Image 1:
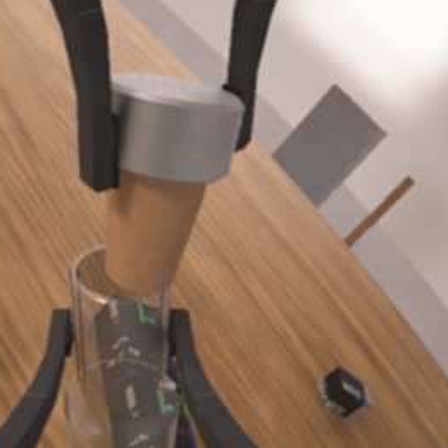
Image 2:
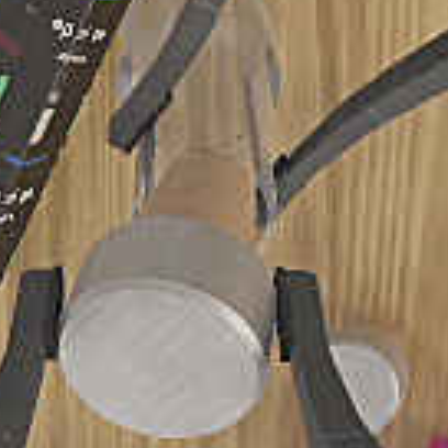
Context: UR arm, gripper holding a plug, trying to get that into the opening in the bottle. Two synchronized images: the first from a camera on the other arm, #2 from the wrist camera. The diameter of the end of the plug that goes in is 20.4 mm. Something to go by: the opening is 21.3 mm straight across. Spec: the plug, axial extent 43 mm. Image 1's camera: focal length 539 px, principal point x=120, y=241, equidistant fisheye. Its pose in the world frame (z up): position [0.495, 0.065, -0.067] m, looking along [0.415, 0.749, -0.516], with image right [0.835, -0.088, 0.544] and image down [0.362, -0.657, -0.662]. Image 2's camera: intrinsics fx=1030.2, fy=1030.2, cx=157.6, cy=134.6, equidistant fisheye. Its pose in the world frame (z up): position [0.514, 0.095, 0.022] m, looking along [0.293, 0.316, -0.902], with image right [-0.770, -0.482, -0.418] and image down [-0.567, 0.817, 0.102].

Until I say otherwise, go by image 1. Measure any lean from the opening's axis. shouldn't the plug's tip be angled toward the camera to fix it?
no
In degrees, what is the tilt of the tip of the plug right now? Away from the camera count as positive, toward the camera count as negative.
-6°
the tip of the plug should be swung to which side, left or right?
right
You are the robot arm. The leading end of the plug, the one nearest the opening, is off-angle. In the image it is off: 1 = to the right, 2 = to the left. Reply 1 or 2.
2
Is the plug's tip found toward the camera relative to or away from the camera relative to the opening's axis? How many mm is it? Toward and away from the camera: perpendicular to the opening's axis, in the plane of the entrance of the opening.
6.7 mm toward
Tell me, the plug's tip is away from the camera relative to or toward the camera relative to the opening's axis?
Toward
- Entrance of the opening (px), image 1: x=120, y=269
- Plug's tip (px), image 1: x=139, y=273
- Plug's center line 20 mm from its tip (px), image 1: x=155, y=191
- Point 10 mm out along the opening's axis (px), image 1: x=120, y=234
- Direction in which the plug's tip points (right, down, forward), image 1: [-0.15, 0.89, 0.44]
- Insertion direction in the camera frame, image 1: [0.00, 0.84, 0.54]
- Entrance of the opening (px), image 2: x=205, y=217
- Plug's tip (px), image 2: x=208, y=190
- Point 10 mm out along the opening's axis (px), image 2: x=207, y=252
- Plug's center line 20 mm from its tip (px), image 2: x=187, y=264
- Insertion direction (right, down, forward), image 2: [0.01, -0.51, 0.86]
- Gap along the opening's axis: 3.8 mm
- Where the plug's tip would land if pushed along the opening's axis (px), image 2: x=208, y=178
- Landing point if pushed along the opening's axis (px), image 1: x=139, y=287
